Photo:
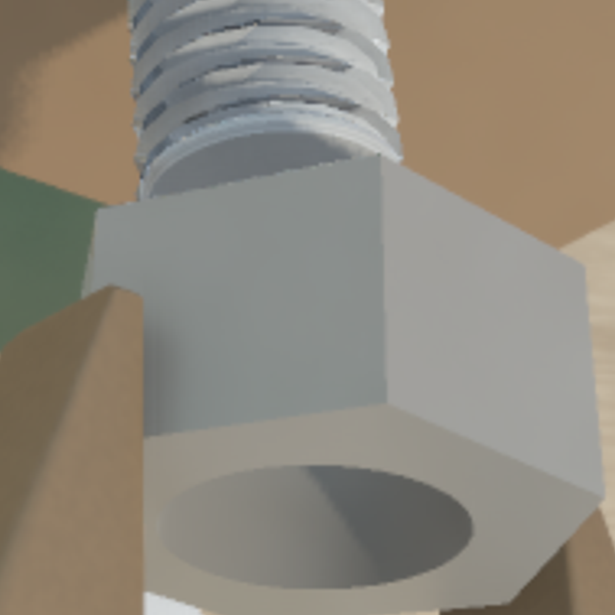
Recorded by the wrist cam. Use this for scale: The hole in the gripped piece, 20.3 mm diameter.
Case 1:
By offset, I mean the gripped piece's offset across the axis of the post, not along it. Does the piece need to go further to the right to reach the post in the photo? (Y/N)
N

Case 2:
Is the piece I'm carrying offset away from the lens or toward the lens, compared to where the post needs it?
It's offset toward the lens.

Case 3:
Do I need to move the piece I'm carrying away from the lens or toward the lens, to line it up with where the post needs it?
I need to move it away from the lens.

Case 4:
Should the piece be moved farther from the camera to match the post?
Yes

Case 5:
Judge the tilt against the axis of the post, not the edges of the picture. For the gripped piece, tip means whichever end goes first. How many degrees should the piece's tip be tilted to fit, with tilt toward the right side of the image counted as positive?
-5°

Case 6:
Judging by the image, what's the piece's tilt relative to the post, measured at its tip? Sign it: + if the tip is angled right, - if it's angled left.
5°

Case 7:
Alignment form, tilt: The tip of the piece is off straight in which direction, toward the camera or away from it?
The tip is off straight by 4° away from the camera.
